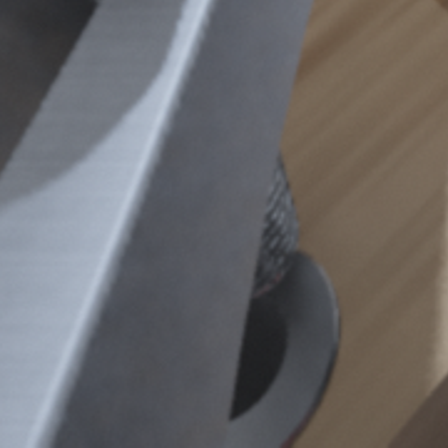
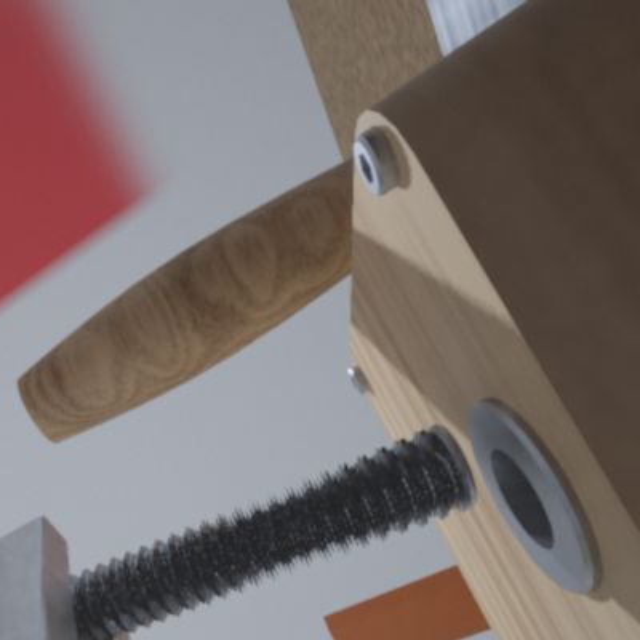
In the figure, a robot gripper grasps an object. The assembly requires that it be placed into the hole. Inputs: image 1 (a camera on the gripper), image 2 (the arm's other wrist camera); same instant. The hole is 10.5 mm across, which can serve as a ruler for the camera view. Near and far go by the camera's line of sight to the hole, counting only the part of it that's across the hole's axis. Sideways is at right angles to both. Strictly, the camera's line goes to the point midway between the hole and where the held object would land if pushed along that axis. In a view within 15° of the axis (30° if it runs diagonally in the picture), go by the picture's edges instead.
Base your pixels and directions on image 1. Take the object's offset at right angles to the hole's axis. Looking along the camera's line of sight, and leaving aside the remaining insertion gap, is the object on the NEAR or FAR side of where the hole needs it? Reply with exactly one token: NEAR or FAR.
FAR
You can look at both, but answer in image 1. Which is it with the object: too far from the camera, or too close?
Too far from the camera, 6 mm.
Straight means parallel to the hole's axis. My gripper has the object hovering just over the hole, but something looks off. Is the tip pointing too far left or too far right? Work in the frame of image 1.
Too far left.
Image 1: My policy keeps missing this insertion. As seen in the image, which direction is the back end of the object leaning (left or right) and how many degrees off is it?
Right, 3 degrees
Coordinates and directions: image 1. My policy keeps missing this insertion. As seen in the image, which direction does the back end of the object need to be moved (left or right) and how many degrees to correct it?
Left, 3 degrees
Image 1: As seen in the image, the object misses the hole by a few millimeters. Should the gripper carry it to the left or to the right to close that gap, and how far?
To the left, 5 mm
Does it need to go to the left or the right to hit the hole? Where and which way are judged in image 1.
left
